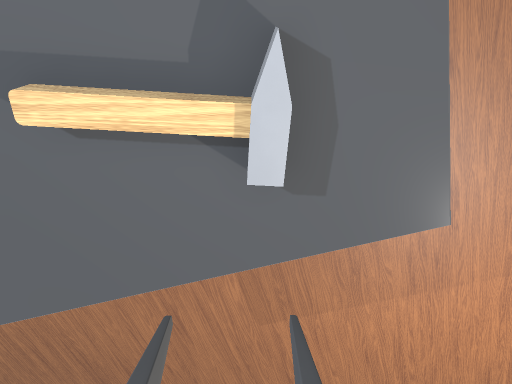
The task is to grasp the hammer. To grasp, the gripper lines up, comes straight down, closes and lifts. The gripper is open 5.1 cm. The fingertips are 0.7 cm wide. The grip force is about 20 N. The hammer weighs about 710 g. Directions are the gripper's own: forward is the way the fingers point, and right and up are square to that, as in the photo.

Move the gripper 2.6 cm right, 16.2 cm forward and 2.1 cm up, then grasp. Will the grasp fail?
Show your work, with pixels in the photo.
Open fingertips: [242, 145] and [304, 145]
Their height above the table: 1.2 cm
Way in: clear.
The fingers overlap it by 1.8 cm from their tips.
Width at the pads: 2.9 cm
Once gripped, the pads press on it head-on.
Weight: about 710 g
Center of mass: [256, 123], 2.1 cm horizontally from the middle of where it's gripped
The pads can hold that.
Answer: No.
